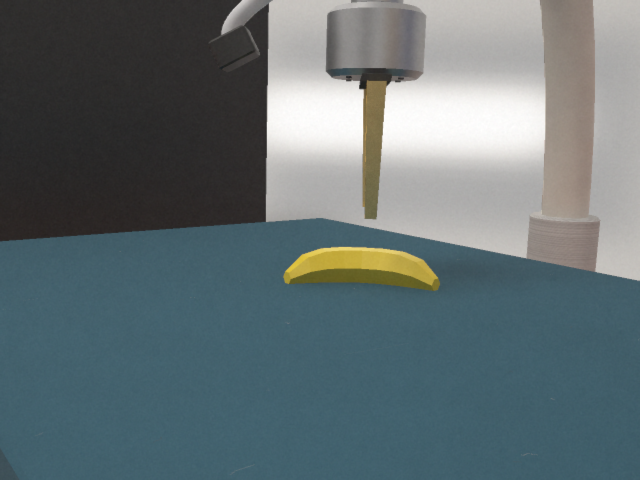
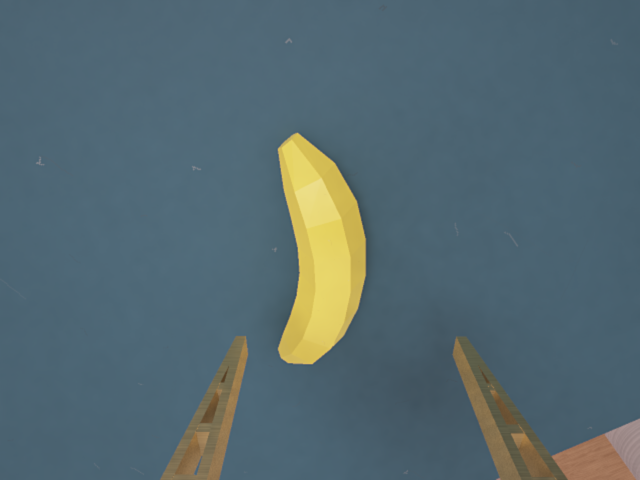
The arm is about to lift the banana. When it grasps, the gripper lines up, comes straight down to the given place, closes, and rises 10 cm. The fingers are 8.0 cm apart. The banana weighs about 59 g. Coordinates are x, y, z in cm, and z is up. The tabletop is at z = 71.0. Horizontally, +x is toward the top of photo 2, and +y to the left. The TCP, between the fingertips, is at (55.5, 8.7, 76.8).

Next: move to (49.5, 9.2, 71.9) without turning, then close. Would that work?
No.

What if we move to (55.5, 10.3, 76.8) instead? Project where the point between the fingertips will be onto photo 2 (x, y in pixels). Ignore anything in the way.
(308, 345)
